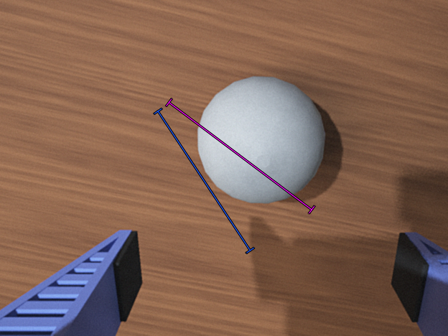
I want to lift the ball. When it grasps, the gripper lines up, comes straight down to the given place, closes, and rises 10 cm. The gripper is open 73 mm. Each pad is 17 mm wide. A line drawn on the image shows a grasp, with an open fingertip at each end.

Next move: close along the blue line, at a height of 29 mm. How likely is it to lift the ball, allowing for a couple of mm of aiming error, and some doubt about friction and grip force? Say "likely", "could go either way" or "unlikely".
unlikely
